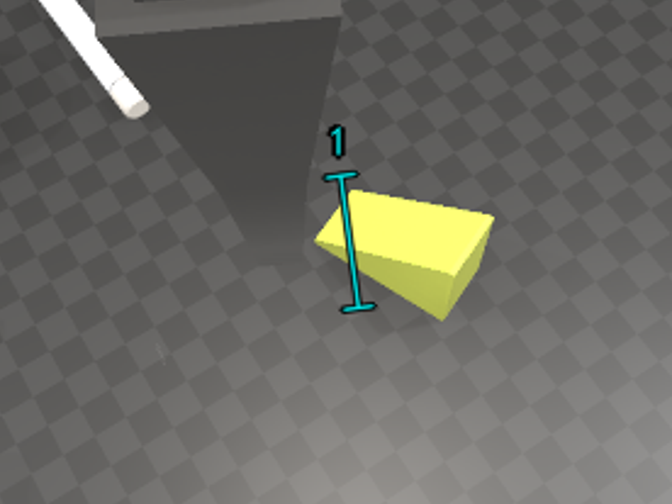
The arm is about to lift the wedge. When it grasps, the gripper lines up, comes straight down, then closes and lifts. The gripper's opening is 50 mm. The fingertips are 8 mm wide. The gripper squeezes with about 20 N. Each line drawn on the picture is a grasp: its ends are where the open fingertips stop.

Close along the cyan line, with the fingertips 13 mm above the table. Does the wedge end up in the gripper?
No
